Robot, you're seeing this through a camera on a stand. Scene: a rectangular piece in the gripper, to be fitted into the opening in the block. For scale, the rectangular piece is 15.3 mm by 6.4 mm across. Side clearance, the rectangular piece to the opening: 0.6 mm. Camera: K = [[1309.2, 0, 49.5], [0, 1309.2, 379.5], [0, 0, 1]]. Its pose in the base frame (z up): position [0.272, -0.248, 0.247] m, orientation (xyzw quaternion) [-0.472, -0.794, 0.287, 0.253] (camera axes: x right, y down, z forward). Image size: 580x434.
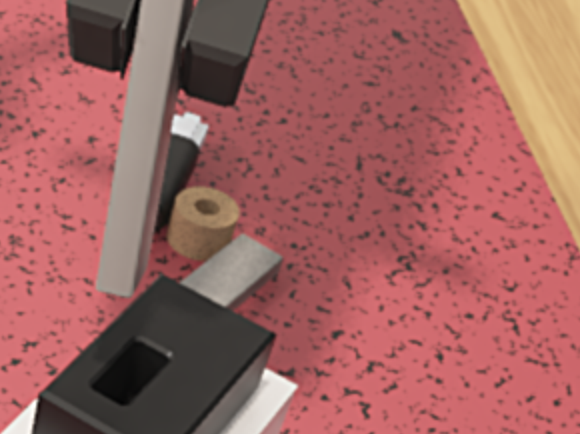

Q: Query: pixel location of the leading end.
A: (121, 279)

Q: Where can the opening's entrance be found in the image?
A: (131, 369)

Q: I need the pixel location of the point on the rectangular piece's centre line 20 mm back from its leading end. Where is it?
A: (140, 168)

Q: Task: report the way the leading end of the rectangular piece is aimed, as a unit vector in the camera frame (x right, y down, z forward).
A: [-0.13, 0.88, 0.45]

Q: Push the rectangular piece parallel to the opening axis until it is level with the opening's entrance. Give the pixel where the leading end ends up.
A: (106, 346)

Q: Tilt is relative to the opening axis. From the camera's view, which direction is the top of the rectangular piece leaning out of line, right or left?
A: Left

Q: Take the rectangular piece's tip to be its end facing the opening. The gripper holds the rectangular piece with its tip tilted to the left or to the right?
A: The tip is tilted to the right.

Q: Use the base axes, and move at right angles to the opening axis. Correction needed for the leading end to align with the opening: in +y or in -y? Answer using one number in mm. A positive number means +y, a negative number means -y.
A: 6.3

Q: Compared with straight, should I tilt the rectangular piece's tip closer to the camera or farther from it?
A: Farther from the camera.

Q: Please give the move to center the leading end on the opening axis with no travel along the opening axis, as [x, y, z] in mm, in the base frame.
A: [2.9, 6.3, 0.0]

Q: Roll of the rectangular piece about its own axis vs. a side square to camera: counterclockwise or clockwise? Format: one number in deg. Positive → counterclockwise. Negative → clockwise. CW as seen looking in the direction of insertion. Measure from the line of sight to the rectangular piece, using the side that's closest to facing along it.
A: -7.5

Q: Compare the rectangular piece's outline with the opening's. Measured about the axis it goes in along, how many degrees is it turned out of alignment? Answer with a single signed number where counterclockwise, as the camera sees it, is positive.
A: +17.4 degrees

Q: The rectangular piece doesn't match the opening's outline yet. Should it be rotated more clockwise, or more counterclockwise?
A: It should be rotated more clockwise.

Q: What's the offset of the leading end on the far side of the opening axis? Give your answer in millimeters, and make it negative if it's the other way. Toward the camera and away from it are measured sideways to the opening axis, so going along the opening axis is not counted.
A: 4.3

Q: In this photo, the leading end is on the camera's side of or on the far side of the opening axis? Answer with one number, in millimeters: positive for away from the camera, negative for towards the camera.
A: 4.3

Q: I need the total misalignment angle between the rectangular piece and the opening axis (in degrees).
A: 18.4
